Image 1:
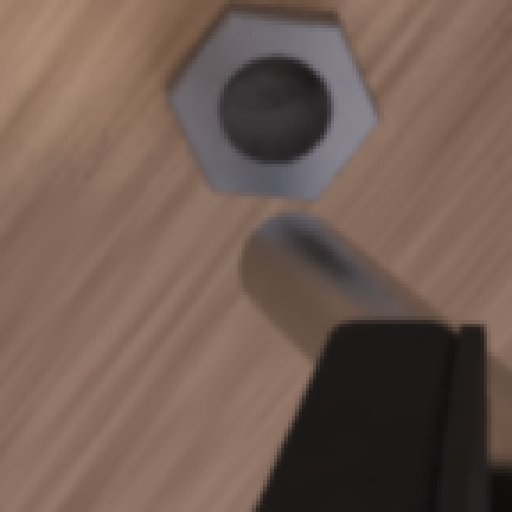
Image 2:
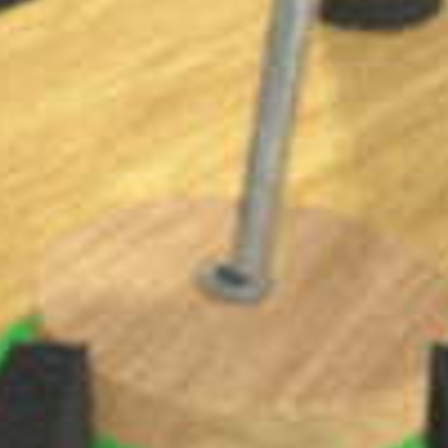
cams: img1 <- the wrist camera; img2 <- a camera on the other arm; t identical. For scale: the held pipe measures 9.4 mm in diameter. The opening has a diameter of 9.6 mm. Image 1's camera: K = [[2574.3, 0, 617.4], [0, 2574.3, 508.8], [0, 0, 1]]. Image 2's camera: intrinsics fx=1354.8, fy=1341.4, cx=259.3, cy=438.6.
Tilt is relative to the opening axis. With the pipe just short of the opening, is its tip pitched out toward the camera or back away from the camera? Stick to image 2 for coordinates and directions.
Out toward the camera
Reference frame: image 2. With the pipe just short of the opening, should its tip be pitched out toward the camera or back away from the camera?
Back away from the camera
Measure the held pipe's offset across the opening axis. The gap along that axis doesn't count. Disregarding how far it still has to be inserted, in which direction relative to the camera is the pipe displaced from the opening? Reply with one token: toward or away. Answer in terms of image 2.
toward
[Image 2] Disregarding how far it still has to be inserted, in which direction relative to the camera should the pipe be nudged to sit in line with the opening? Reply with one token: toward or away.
away
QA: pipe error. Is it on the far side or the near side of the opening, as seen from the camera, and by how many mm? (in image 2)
Near side, 10.7 mm
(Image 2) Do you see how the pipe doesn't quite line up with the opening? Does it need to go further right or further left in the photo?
It needs to go further left.
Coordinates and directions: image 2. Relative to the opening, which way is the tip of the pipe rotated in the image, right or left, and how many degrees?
Left, 4.4 degrees
